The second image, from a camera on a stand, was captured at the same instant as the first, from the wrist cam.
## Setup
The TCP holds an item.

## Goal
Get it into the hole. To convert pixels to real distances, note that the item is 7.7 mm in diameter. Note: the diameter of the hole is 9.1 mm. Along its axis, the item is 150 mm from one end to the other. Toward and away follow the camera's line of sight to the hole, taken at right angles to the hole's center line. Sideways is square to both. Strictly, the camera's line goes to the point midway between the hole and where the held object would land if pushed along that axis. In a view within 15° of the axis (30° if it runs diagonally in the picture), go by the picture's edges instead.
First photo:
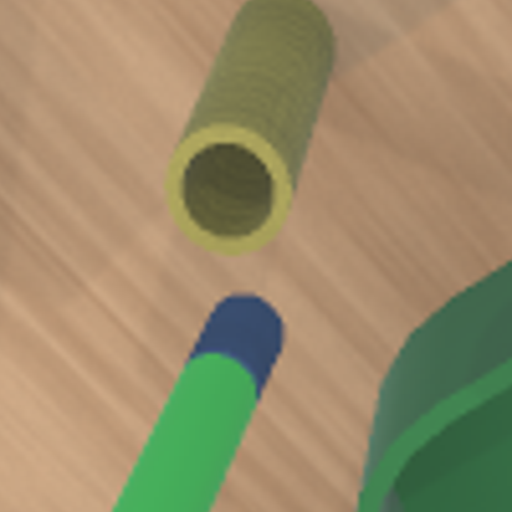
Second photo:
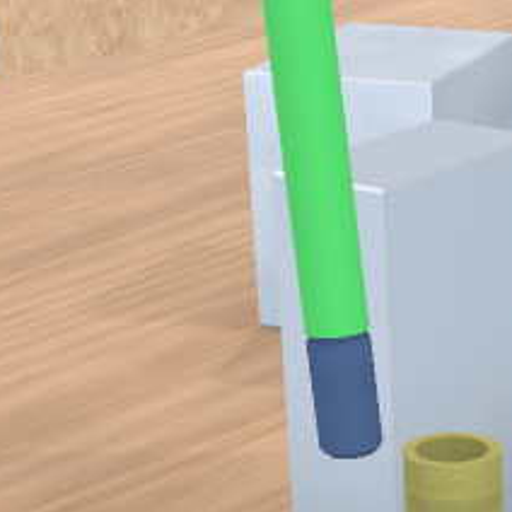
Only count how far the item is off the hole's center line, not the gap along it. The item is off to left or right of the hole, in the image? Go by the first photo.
Right
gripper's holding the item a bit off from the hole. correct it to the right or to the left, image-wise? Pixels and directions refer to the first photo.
to the left
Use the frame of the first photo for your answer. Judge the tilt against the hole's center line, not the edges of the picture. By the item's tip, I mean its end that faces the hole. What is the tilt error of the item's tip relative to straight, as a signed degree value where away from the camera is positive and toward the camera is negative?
-5°
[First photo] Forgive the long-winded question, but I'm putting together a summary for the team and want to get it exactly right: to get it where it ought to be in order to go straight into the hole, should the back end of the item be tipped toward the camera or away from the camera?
Toward
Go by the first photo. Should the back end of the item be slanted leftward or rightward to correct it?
It should be slanted rightward.
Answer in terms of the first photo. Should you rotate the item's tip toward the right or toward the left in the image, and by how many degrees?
Toward the left, 3°
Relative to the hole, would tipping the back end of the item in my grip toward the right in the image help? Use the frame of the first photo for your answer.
Yes
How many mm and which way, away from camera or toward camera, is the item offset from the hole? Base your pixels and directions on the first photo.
11.3 mm away from the camera.
